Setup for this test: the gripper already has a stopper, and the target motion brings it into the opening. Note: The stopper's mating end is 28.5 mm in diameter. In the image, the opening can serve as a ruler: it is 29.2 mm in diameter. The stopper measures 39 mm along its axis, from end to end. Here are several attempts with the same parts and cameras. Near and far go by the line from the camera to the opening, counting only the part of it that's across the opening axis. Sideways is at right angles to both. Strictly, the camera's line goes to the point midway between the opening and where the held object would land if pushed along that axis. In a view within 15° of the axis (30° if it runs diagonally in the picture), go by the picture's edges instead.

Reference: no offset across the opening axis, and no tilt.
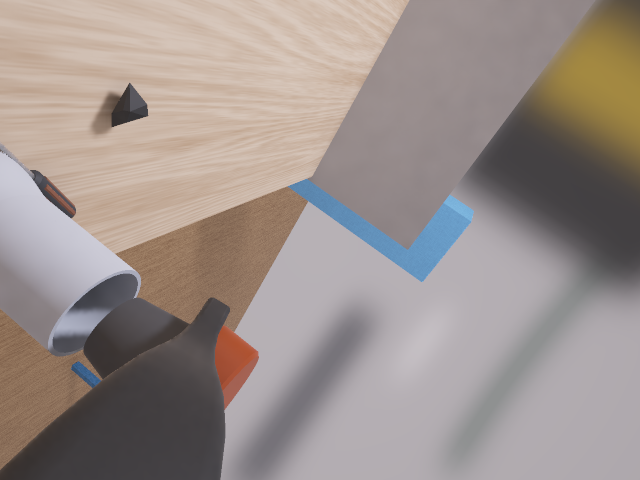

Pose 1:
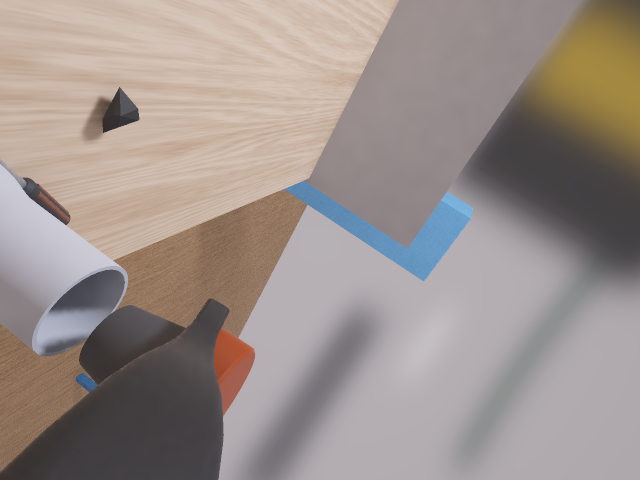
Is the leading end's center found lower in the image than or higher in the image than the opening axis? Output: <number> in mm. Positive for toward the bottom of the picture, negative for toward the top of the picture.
1.1

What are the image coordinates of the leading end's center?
[110, 336]

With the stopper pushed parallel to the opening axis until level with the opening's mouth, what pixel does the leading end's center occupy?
[87, 317]

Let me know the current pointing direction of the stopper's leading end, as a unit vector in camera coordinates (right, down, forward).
[-0.85, -0.51, 0.16]
